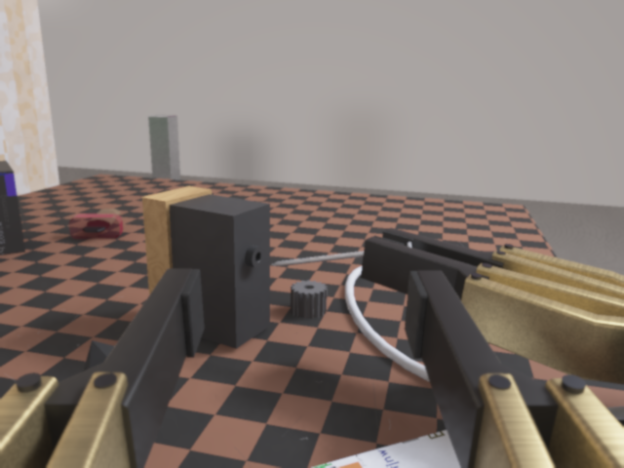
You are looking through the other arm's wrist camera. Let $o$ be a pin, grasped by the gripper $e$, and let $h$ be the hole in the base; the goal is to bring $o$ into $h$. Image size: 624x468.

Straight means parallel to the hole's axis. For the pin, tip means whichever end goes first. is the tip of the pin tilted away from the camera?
no
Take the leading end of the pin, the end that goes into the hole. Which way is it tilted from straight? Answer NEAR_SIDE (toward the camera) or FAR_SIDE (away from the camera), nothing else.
NEAR_SIDE
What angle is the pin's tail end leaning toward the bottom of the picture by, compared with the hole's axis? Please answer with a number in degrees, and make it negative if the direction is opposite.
-18
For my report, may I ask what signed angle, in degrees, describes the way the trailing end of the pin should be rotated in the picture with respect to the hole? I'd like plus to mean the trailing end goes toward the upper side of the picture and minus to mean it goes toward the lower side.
-18°
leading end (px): x=271, y=264
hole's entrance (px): x=258, y=257
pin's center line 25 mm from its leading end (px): x=314, y=259
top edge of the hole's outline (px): x=259, y=252
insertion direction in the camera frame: [-0.88, -0.16, 0.45]
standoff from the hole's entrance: 8.7 mm
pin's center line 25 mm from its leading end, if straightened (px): x=310, y=273
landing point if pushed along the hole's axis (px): x=258, y=262
